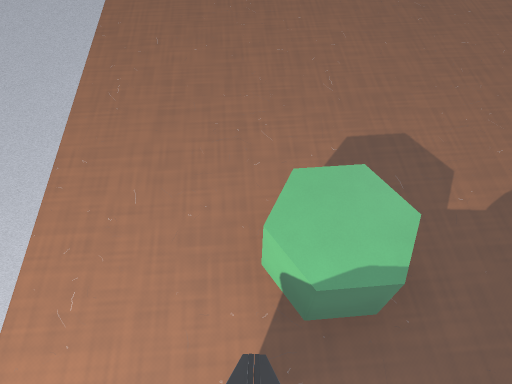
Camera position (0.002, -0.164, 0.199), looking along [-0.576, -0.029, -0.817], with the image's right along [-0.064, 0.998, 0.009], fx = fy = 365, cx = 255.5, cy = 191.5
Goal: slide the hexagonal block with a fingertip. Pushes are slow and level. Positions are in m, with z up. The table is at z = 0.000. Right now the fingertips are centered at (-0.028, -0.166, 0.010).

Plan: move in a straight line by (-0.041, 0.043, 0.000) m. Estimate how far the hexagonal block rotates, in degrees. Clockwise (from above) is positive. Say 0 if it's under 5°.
-18
